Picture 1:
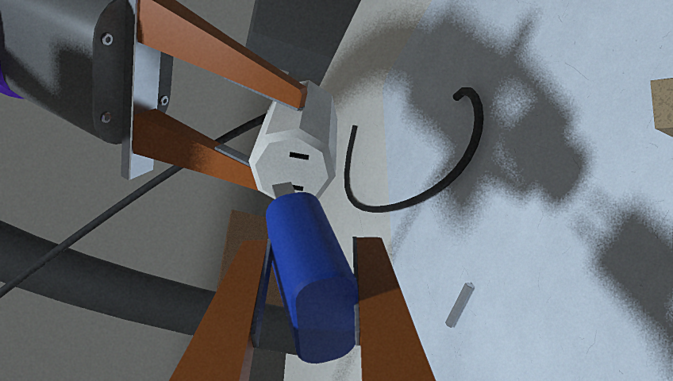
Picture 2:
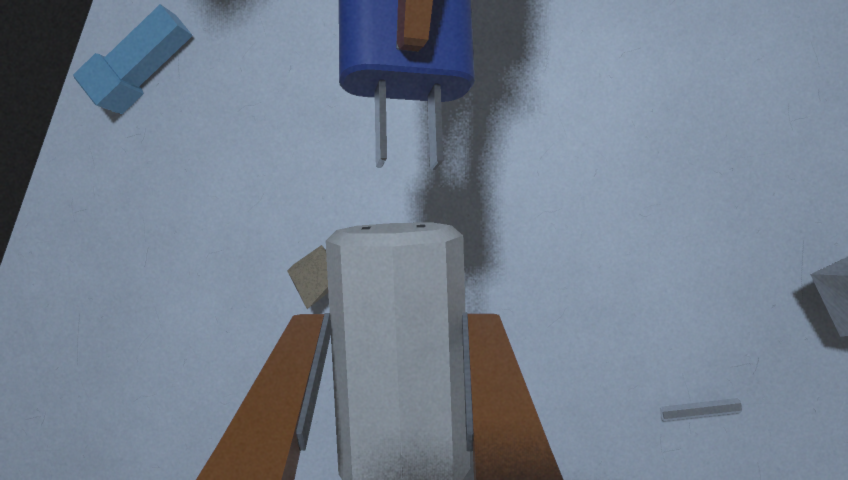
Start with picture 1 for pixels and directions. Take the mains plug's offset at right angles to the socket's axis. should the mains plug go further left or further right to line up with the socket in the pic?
further right

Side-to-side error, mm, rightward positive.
-2.6 mm

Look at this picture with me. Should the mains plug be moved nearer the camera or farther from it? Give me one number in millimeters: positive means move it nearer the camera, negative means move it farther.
+4.3 mm

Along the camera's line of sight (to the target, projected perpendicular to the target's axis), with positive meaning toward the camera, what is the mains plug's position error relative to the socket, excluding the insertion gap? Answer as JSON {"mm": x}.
{"mm": -4.3}

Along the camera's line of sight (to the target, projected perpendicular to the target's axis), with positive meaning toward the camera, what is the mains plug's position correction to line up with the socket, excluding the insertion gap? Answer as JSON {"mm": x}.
{"mm": 4.3}

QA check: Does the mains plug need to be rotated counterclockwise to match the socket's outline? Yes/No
No

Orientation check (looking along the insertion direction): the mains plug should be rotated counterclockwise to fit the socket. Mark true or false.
False

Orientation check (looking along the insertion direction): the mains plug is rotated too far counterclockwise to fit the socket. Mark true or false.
True

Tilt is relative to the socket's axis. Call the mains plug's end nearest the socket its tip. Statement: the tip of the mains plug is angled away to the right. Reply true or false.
false

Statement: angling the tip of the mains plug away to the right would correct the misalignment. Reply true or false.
true

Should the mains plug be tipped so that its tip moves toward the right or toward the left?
Its tip should move toward the right.
